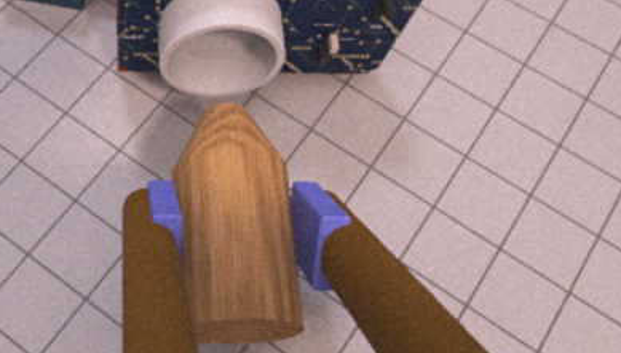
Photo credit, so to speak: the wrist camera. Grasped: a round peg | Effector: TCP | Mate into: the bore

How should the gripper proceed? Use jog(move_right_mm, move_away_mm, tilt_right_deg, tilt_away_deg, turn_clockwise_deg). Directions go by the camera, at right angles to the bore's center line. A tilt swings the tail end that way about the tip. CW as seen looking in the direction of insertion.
jog(0.0, 0.0, 0, 0, 0)
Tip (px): (224, 114)
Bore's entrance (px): (221, 64)
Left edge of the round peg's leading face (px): (202, 116)
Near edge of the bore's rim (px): (219, 29)
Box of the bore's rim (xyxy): [167, 29, 276, 93]
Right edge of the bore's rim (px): (277, 58)
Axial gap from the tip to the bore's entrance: 15.9 mm
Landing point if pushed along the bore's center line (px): (221, 64)
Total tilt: 0 degrees
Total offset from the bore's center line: 0.0 mm
